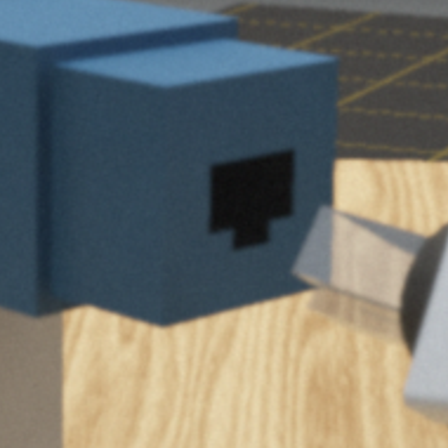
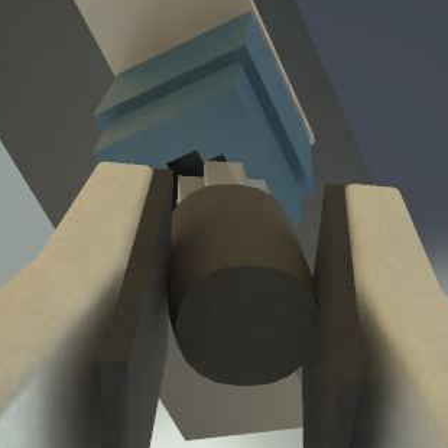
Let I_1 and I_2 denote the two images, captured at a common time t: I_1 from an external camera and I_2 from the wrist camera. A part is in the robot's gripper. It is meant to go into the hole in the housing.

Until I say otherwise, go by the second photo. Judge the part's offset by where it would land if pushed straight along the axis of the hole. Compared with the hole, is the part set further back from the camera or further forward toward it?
Further forward

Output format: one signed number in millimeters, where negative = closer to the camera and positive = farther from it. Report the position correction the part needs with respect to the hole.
5.8

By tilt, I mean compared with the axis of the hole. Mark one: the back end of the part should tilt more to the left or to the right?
left

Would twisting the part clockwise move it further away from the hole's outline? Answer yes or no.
Yes

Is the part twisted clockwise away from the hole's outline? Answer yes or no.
Yes

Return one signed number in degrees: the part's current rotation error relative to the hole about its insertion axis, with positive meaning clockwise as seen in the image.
29.9

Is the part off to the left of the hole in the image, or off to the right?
It's off to the right.

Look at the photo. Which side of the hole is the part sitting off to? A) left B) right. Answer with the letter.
B

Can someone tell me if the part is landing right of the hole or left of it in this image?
It's landing right of it.

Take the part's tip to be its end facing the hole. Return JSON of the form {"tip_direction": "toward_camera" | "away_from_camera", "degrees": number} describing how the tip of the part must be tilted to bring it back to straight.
{"tip_direction": "toward_camera", "degrees": 4.7}

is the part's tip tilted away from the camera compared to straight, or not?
yes

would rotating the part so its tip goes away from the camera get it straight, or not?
no
